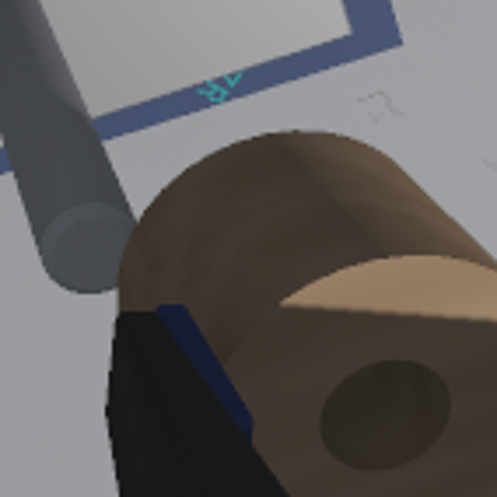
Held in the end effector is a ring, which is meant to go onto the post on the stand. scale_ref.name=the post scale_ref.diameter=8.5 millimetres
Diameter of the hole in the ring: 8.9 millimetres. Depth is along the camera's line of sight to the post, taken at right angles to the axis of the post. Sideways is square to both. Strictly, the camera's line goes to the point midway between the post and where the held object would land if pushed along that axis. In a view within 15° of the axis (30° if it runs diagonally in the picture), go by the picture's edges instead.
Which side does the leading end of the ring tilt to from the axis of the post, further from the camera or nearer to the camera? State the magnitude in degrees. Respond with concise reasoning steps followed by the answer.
If it were straight, the ring would be seen about 32° from end-on
It's seen about 37° from end-on
Its tail end leans 37 - 32 = 5° further from the camera, so its leading end points nearer to the camera
=> nearer, 5°
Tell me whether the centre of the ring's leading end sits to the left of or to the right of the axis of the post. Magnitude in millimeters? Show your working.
Leading end at x=274, y=273, post at x=93, y=254
Gap along the axis ≈ 8.7 mm
Pushed straight on, it lands at x=245, y=222
Its miss has a component of 151.5 px to the right
Scale that way ≈ 12.58 px/mm
Offset = 151.5 / 12.58 = 12.0 mm
=> right, 12.0 mm
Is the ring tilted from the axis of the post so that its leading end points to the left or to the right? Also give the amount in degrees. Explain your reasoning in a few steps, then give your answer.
Leading end at x=274, y=273
10 mm back along its center line: x=328, y=343
If it were straight, that would be at x=311, y=339
The difference has a component of 14.3 px to the right
At about 14.5 px/mm, that's 14.3 / 14.5 = 1.0 mm
Its tail end leans asin(1.0 / 10) = 6° that way, so its leading end points to the left
=> left, 6°
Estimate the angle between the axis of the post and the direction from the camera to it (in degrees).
29°
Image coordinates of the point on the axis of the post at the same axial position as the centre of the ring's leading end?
x=113, y=306
